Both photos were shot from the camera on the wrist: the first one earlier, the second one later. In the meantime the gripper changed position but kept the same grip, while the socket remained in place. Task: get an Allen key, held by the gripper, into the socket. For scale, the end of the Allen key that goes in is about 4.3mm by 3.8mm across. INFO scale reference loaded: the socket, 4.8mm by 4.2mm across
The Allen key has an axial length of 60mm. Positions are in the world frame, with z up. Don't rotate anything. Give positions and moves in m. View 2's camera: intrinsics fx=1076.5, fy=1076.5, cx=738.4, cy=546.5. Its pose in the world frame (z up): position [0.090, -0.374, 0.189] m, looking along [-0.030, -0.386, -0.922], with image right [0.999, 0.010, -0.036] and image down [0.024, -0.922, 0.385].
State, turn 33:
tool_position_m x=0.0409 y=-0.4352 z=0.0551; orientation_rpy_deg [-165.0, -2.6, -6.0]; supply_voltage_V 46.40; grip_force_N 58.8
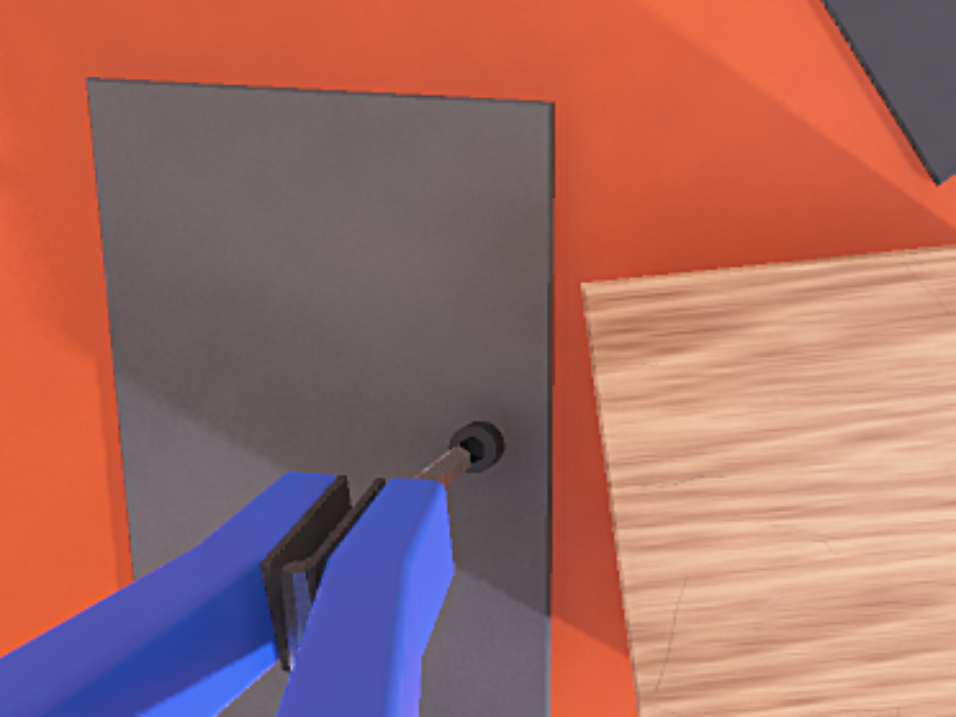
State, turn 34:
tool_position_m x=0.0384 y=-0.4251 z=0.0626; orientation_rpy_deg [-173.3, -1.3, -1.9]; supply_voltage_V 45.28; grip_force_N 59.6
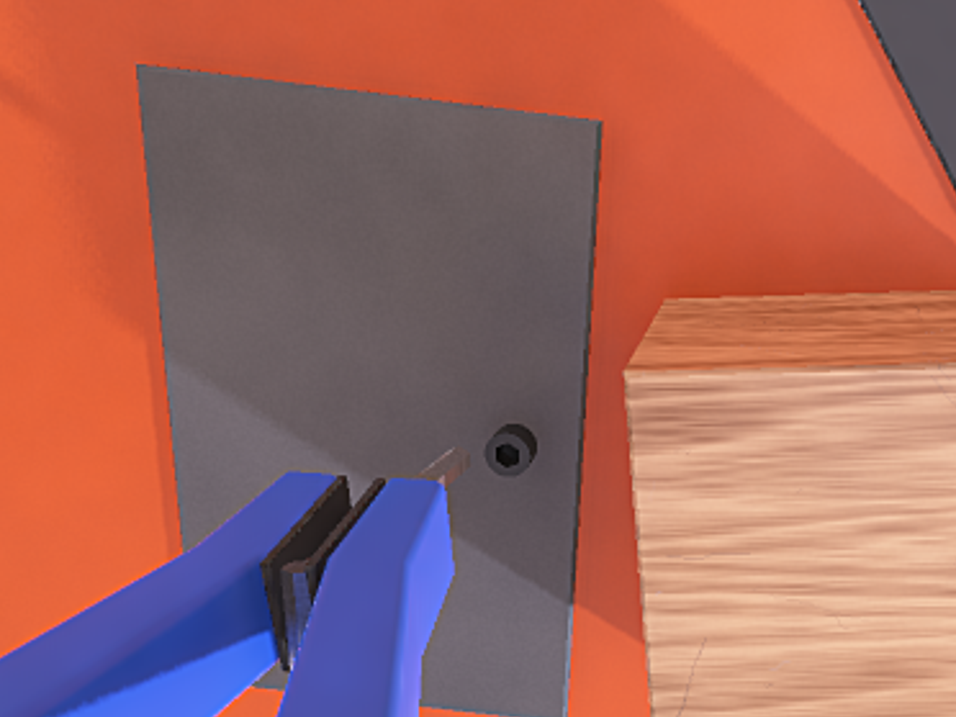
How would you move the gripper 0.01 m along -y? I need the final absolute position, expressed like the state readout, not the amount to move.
x=0.0384 y=-0.4351 z=0.0626
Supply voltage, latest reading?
45.28 V
